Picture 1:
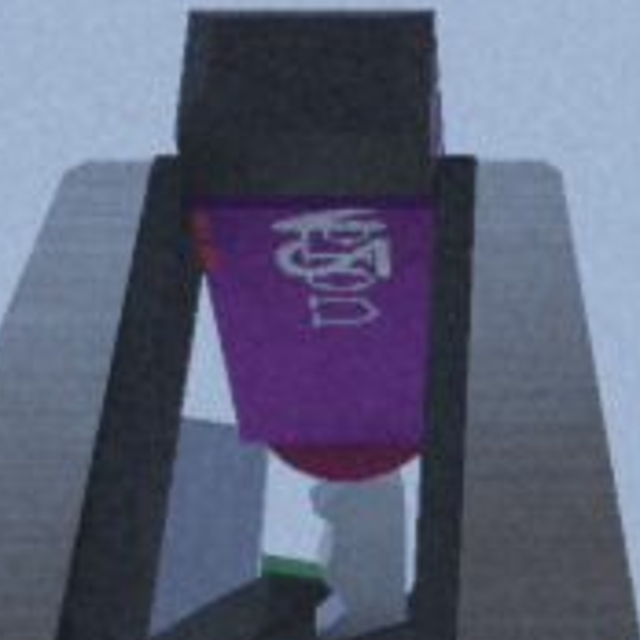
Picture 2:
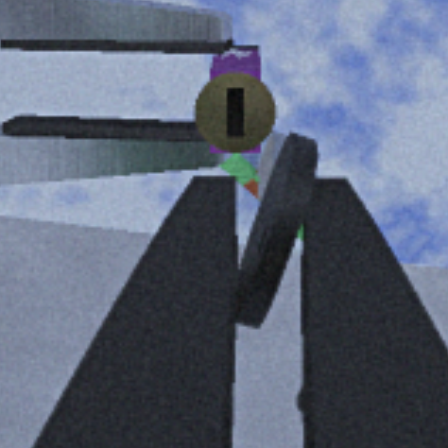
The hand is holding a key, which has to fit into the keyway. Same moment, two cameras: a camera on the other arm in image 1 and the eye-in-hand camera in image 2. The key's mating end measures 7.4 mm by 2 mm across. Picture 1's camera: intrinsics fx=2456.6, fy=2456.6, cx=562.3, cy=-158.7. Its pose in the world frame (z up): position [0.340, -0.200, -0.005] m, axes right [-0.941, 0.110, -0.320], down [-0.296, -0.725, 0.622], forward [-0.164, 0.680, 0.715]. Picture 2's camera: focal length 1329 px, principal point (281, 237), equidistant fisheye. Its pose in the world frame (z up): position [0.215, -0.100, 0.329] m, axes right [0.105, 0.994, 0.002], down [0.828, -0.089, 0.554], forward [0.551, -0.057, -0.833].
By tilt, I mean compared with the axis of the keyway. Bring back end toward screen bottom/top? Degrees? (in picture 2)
Toward screen top, 2°

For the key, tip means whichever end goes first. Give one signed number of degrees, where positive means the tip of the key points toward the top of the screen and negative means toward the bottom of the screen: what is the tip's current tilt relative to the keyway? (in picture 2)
2

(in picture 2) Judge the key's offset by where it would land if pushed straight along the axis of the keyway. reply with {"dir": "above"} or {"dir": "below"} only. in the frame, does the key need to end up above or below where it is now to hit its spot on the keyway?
{"dir": "above"}

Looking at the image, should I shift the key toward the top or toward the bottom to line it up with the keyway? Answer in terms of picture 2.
Shift it toward the top of the image.

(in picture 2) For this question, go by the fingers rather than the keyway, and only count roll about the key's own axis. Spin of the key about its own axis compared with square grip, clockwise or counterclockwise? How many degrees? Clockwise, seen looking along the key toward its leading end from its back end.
19° clockwise

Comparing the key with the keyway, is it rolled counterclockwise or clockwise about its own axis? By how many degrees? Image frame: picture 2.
19° clockwise
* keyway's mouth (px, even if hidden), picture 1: (350, 387)
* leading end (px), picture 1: (353, 471)
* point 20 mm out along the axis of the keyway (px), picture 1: (369, 519)
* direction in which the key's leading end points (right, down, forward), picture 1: [0.04, -0.65, -0.76]
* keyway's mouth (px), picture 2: (235, 112)
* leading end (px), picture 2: (270, 151)
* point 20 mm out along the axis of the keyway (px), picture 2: (233, 135)
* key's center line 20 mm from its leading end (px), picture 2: (272, 187)
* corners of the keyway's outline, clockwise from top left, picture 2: (227, 88), (243, 88), (243, 137), (226, 137)
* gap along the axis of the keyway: 24 mm
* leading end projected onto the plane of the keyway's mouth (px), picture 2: (268, 122)
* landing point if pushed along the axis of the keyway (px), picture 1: (330, 313)

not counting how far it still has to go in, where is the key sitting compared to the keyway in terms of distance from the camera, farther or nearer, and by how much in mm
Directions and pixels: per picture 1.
farther, 6 mm

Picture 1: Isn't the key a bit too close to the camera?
No
